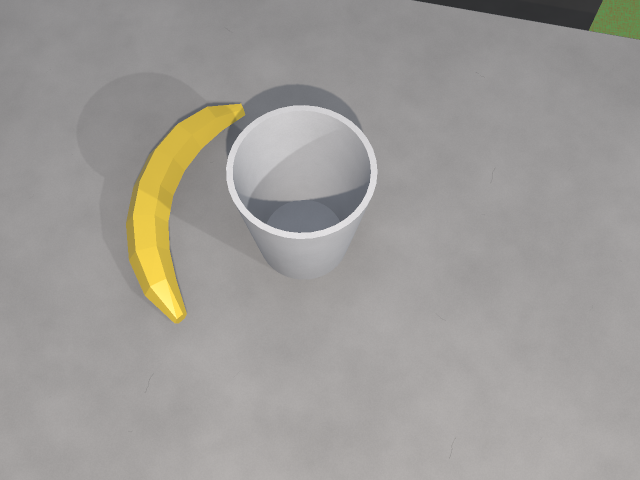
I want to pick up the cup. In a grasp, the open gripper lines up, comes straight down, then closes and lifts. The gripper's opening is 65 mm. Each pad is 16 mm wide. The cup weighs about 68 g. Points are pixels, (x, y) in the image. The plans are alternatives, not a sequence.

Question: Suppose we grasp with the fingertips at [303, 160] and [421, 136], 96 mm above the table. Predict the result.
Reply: The fingers miss it, and close on air.

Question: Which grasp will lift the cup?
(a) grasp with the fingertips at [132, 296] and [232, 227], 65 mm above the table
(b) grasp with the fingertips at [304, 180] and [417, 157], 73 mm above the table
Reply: (b)

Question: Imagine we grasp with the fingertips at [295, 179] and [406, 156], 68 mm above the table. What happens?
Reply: It's held firmly, and lifts cleanly.
